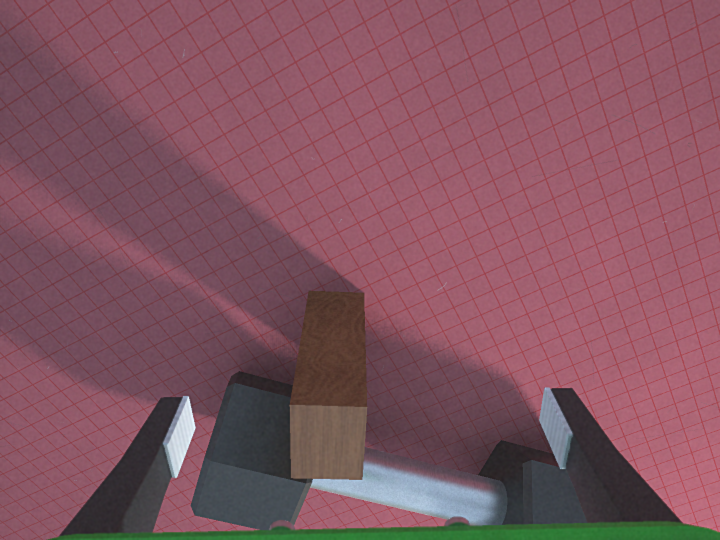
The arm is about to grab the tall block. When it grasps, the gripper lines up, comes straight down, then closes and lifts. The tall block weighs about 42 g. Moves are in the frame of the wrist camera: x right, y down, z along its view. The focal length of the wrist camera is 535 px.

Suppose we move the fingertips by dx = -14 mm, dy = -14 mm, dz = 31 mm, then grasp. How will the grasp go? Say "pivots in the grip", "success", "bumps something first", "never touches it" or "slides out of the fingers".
never touches it

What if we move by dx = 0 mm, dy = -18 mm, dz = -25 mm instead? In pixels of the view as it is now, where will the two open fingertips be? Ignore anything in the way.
(162, 366) and (574, 356)

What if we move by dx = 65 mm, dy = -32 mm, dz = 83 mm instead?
(391, 292) and (621, 286)
